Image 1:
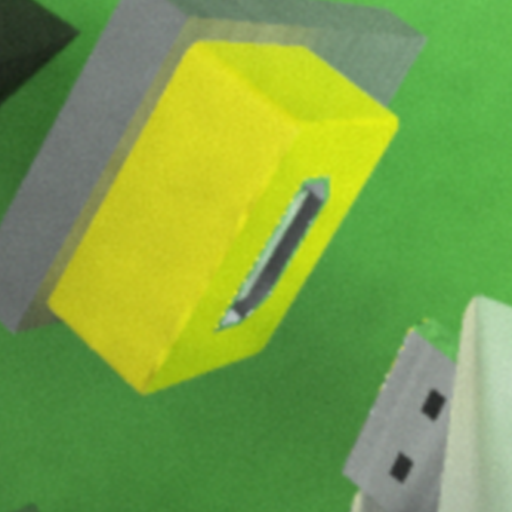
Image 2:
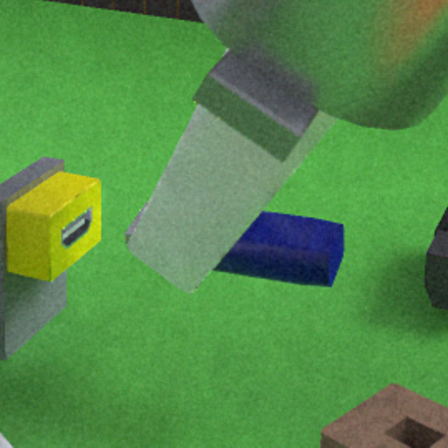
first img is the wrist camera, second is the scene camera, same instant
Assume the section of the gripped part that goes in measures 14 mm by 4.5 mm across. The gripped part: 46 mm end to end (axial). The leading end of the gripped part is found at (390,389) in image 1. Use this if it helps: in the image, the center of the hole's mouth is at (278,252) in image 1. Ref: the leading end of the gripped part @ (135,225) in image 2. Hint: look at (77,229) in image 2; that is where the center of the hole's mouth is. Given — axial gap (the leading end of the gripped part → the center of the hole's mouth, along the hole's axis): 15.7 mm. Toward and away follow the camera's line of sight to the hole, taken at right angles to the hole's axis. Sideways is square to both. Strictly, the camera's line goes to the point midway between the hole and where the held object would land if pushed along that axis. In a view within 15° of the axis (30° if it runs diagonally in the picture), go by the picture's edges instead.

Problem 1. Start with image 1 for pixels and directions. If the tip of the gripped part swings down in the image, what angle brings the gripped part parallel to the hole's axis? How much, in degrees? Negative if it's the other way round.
-1.5
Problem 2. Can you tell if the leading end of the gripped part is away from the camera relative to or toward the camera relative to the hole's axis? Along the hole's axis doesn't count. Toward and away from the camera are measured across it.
toward
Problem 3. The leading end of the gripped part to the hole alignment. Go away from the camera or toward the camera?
away
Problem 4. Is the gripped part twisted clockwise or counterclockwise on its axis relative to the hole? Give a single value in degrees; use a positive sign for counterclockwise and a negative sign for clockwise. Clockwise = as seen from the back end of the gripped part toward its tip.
+9.7
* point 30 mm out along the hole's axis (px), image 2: (194,254)
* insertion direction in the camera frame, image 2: [-0.87, -0.11, 0.47]
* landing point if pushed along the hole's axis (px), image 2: (75,212)
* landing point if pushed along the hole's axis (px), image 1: (245,264)
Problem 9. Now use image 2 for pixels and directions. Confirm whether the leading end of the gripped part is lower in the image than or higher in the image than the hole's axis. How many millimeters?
higher, 3.7 mm
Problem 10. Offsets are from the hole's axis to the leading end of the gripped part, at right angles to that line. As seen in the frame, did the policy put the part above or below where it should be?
Above
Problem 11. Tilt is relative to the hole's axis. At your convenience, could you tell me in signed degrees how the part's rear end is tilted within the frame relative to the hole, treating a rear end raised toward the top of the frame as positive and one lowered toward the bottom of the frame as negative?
+3.2°
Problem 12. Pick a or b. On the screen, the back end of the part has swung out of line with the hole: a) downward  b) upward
b
